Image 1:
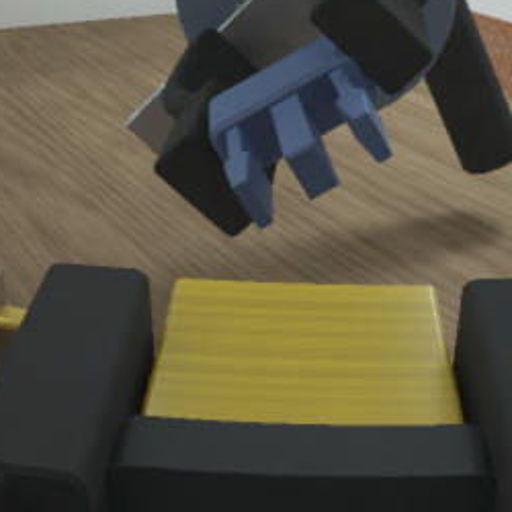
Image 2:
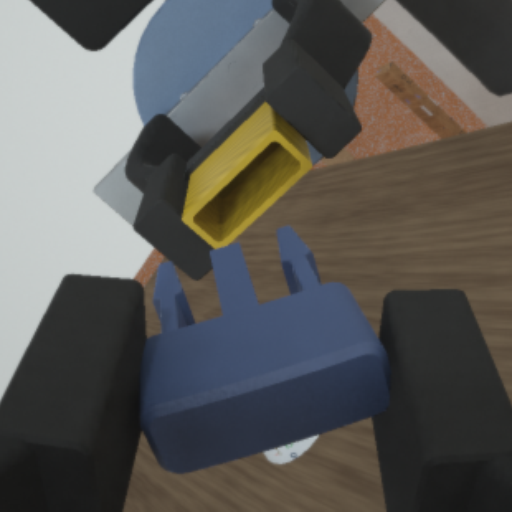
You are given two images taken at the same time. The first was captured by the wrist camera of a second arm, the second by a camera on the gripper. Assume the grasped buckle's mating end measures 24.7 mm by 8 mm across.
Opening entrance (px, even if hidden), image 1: (304, 326)
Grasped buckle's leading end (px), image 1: (312, 172)
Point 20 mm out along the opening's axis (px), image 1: (306, 238)
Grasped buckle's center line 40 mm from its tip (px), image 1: (284, 89)
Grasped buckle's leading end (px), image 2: (230, 266)
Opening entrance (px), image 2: (246, 193)
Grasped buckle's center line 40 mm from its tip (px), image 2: (271, 415)
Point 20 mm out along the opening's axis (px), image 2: (246, 236)
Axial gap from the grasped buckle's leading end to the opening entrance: 34.0 mm
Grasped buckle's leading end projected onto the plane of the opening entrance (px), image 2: (234, 185)
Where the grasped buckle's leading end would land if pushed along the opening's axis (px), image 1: (310, 304)
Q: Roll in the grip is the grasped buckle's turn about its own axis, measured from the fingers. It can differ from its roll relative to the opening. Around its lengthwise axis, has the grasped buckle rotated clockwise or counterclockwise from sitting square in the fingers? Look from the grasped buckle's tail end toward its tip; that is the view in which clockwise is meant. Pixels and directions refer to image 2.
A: Counterclockwise
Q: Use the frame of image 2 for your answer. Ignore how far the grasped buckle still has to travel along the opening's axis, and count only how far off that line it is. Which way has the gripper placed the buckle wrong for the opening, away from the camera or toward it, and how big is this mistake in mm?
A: Toward the camera, 1.6 mm.
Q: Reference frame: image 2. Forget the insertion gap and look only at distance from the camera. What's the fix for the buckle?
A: Move it away from the camera.
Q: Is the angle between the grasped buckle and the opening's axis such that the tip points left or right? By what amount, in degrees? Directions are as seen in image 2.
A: Left, 7 degrees
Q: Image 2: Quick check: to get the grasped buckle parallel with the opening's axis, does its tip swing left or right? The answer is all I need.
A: Right
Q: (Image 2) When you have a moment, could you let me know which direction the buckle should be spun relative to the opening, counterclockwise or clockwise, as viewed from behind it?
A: Counterclockwise
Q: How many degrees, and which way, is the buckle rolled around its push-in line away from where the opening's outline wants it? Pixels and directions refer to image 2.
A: 30° clockwise.
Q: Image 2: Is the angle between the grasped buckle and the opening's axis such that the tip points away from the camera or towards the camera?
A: Away
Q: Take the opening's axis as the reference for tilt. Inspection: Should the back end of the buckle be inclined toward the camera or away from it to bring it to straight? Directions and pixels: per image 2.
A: The back end should be inclined 4° away from the camera.
